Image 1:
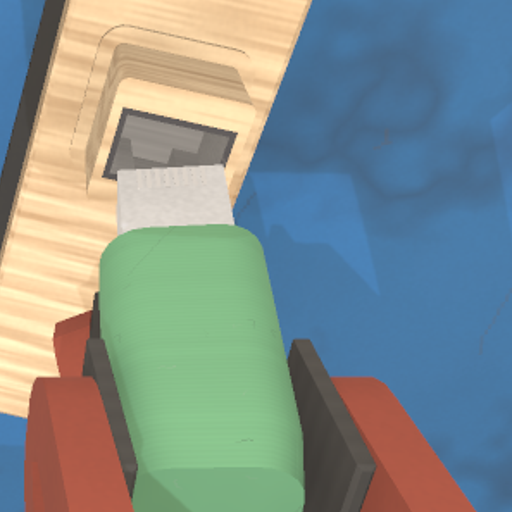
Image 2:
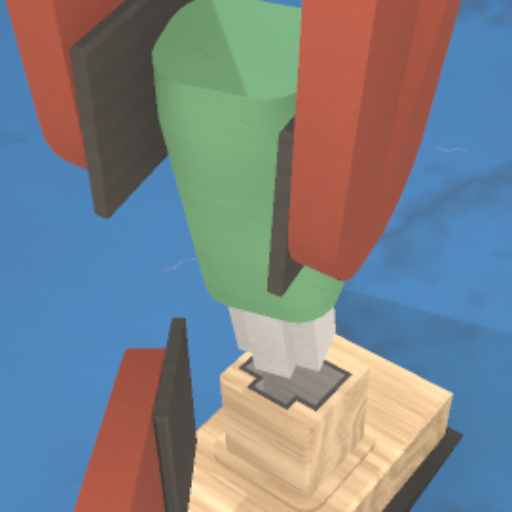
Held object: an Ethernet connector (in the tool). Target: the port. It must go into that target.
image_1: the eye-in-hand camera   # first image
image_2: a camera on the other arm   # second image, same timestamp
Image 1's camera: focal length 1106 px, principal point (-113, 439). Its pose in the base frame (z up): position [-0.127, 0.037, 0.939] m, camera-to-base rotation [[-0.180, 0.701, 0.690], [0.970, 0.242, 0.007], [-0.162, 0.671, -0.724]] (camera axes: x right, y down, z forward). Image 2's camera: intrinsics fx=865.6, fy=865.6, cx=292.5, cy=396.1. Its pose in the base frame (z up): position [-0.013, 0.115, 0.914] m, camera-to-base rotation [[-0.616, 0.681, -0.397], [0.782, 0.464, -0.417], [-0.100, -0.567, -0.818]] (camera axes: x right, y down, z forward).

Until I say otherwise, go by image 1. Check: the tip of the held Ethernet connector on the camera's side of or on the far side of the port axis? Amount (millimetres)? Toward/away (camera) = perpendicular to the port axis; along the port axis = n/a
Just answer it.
1.5 mm to the far side

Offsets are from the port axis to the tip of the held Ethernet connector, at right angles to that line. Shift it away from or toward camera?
Toward

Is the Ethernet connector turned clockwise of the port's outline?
No.

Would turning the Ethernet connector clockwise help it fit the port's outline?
Yes.

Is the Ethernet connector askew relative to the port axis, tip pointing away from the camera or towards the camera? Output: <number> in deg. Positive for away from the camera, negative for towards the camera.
-13.4

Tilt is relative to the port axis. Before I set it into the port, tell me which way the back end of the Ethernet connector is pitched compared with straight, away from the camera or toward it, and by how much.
Away from the camera by 13.4°
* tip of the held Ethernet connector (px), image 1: (168, 190)
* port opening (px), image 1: (168, 155)
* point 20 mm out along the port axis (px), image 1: (182, 219)
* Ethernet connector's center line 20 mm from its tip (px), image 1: (182, 303)
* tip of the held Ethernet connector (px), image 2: (287, 341)
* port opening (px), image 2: (295, 371)
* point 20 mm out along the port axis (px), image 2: (294, 261)
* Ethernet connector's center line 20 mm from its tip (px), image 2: (272, 247)
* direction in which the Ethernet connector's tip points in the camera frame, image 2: [0.08, 0.49, 0.87]
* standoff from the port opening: 7.3 mm
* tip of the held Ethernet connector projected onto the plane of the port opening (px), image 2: (287, 378)
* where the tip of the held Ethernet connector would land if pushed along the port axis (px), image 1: (163, 168)

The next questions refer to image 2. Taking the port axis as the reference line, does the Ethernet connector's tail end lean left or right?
left

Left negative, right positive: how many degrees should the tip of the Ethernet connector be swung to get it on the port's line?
-4.3°
